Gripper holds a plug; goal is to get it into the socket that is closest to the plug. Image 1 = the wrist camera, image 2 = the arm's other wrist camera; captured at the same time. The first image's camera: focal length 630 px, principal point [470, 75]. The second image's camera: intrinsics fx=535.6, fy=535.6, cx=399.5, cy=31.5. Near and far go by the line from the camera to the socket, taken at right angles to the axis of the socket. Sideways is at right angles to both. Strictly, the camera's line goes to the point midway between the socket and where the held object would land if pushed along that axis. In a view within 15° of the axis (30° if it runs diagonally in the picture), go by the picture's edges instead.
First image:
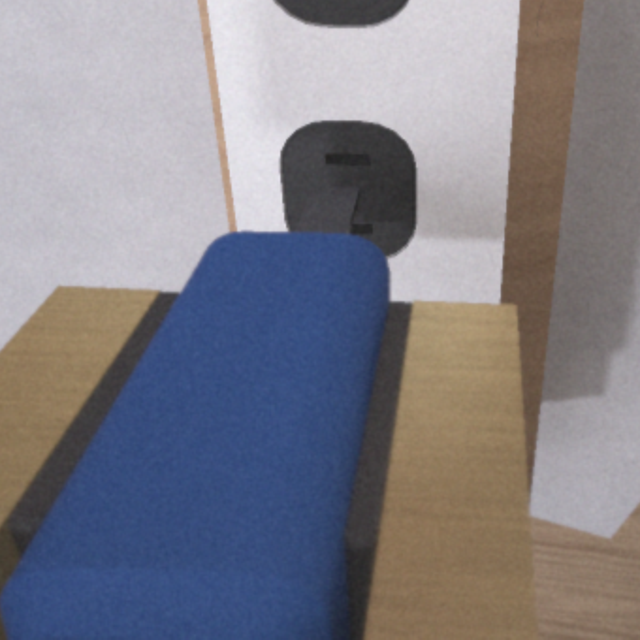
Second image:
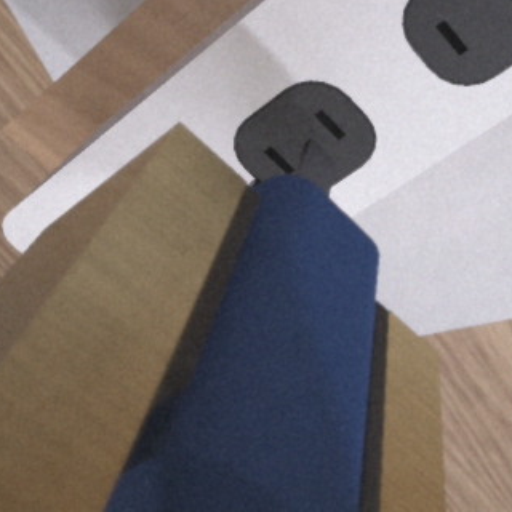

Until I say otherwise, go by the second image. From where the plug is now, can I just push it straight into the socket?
Yes. It's lined up and straight, so push it straight in.
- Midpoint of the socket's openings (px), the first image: [349, 195]
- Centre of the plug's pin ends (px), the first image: [339, 227]
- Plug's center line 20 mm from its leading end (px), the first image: [306, 336]
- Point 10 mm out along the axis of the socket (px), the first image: [337, 235]
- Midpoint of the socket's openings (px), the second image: [304, 143]
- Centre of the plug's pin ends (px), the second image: [293, 171]
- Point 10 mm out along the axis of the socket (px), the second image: [292, 177]
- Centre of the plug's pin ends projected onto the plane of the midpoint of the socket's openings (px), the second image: [303, 143]
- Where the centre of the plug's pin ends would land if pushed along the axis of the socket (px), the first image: [349, 194]
